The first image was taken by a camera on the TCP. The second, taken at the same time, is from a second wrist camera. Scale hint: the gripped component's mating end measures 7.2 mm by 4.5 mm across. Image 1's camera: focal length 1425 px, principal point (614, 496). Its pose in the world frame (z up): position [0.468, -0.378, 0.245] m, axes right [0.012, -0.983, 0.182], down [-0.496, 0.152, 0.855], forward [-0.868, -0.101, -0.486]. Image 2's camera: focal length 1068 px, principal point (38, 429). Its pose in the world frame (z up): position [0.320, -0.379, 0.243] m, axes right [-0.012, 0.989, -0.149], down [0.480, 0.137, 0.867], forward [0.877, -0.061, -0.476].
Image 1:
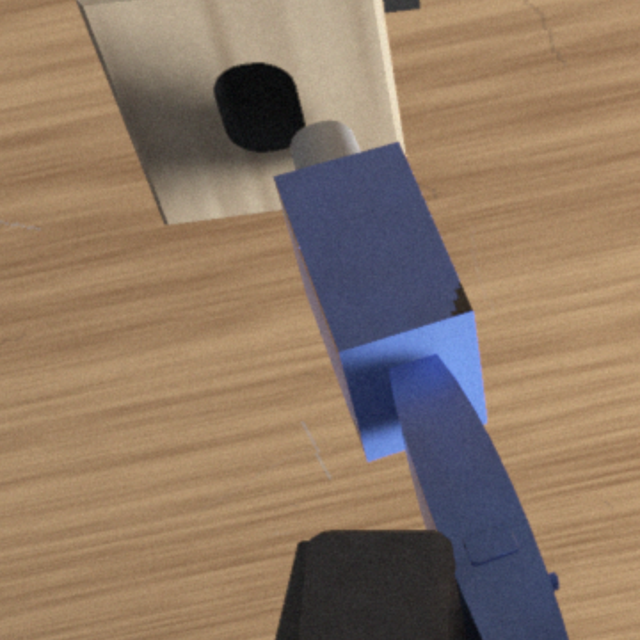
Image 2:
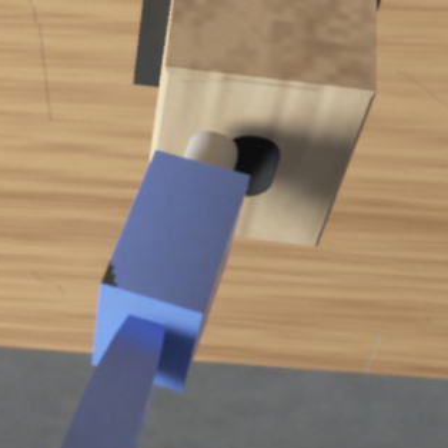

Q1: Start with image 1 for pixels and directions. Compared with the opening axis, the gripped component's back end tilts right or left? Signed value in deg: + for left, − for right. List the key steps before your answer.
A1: Tip at (325, 158)
30 mm back along its center line: (466, 509)
If it were straight, that would be at (368, 536)
The difference has a component of 99.6 px right
At about 17.13 px/mm, that's 99.6 / 17.13 = 5.8 mm
Its back end leans asin(5.8 / 30) = 11° that way, so its tip points left
Final answer: -11
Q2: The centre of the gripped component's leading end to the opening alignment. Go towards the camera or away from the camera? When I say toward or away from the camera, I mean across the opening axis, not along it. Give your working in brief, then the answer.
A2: Image 1: tip at (325, 158), opening at (260, 109)
Image 2: tip at (211, 159), opening at (247, 167)
Let g be the gap along the axis, d the offset away from image 1's camera, and s the offset to the right in image 1
s ≈ 4.0 mm
In image 1 it looks 3.4 mm out along the axis: 0.7 g + 0.72 d - 0.02 s = 3.4
In image 2 it looks -0.6 mm out along the axis: 0.73 g - 0.66 d - 0.16 s = -0.6
Solving: g = 2.4 mm, d = 2.5 mm
Final answer: towards
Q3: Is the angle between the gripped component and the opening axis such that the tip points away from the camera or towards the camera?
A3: away
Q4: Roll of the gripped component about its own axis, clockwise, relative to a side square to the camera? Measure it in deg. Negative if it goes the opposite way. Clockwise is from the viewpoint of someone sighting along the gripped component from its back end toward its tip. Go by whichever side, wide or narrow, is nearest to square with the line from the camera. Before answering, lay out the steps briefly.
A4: Across its tip, its midline runs from (293, 167) to (356, 149)
Square to the camera, that would run from (294, 169) to (355, 147)
So it's rolled about 6° clockwise
Final answer: 6
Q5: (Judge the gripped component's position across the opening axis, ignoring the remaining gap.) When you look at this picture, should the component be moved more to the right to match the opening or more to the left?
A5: left
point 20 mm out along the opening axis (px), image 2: (234, 343)
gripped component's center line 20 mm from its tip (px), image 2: (146, 333)
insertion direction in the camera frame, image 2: [0.15, -0.87, 0.48]
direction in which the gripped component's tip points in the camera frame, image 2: [0.34, -0.83, 0.44]
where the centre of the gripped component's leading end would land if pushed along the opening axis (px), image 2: (213, 139)
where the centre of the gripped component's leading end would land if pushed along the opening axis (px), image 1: (322, 133)
